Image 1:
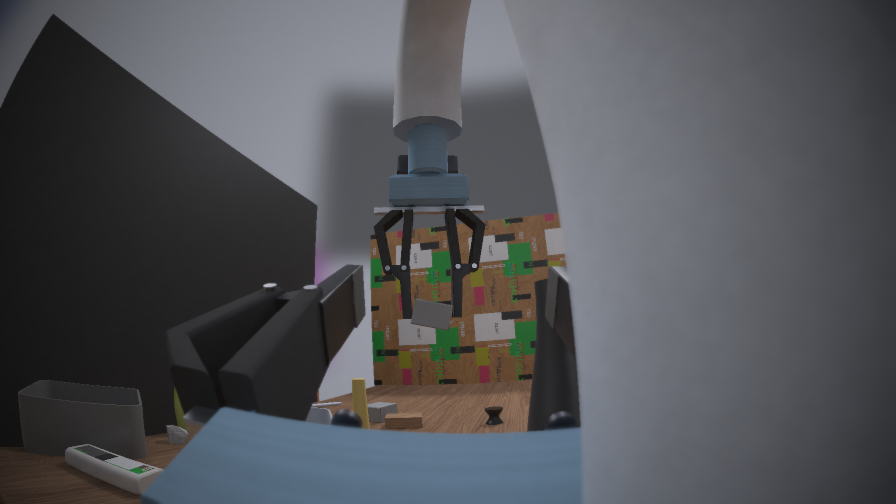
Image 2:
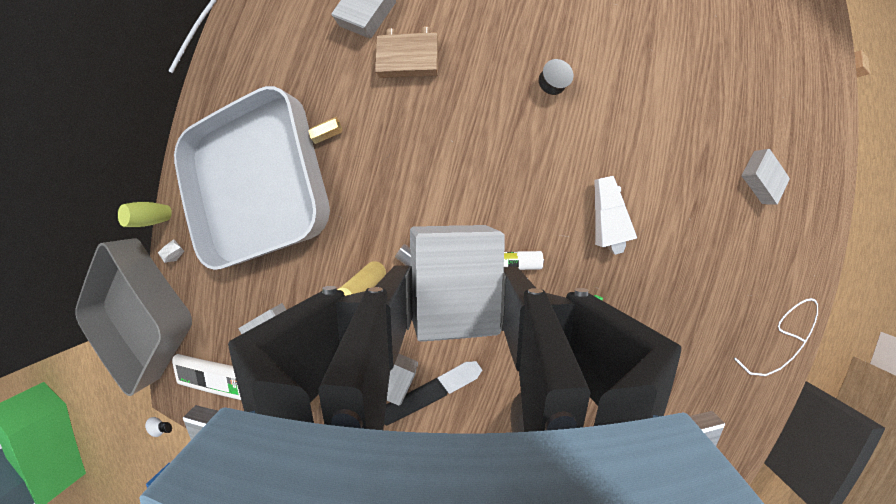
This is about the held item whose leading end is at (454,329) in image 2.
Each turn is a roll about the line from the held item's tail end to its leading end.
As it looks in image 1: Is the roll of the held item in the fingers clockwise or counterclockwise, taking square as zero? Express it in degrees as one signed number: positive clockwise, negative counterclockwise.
12

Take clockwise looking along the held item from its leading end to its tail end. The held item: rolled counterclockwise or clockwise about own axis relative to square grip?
clockwise

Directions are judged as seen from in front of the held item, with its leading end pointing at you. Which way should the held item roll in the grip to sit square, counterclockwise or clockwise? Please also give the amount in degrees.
12 degrees counterclockwise
